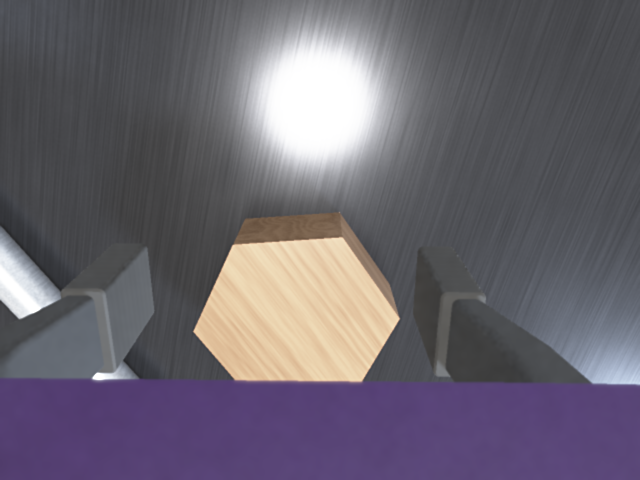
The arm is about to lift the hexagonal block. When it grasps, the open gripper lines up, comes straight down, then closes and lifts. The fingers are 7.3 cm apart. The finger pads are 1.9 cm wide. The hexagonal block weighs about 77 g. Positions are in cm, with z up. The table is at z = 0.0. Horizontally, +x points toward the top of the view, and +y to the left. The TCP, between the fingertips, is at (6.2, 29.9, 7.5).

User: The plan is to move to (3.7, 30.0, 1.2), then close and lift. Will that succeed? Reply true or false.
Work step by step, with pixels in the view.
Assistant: Open fingertips: (203, 272) and (381, 274)
Their height above the table: 1.2 cm
Way in: a finger hits the hexagonal block at (388, 318).
Answer: false

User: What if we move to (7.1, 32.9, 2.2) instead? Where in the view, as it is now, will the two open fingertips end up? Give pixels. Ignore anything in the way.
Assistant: (110, 197) and (308, 199)

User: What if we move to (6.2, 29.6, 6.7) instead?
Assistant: (169, 267) and (419, 270)
